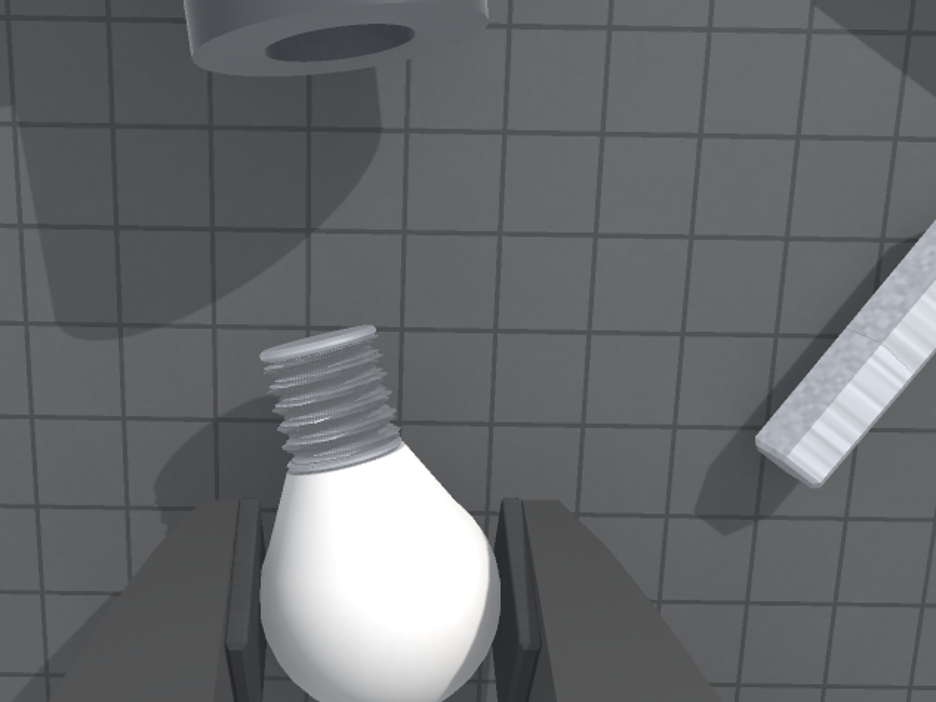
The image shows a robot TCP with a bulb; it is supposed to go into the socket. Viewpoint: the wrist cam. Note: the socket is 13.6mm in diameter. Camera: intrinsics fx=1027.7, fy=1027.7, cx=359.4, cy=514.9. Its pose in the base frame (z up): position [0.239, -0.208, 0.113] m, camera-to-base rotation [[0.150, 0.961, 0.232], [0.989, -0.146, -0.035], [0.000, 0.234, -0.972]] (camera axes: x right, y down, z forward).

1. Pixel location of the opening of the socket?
[340, 44]
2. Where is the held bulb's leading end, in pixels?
[316, 338]
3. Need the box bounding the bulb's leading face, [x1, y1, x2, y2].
[258, 323, 374, 353]
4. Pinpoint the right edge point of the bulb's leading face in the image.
[374, 324]
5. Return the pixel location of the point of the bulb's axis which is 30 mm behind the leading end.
[387, 624]
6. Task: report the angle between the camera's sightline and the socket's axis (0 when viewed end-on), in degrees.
79°
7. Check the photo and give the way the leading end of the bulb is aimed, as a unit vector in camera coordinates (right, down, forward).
[-0.23, -0.95, -0.23]
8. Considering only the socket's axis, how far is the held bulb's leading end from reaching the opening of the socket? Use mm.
25 mm
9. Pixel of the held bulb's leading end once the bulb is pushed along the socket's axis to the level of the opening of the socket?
[281, 57]
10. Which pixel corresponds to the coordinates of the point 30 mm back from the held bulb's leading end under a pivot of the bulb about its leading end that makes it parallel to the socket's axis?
[353, 630]
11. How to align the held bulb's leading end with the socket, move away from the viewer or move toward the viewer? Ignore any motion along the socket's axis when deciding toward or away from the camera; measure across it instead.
toward
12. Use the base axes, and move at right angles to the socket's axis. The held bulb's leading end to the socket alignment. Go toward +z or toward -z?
+z
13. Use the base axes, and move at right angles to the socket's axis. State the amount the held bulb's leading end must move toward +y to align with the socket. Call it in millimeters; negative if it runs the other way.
5
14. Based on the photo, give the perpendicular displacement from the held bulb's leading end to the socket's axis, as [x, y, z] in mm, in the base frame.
[0.2, 5.4, 2.3]
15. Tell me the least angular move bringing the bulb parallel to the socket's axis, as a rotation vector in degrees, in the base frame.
[0, 0, -7]
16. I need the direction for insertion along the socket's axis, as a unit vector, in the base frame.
[-1.00, 0.03, 0.00]
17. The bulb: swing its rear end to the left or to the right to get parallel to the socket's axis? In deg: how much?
left, 7°
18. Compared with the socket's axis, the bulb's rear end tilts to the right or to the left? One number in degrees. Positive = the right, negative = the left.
7
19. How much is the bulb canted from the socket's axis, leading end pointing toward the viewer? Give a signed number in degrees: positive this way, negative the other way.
0
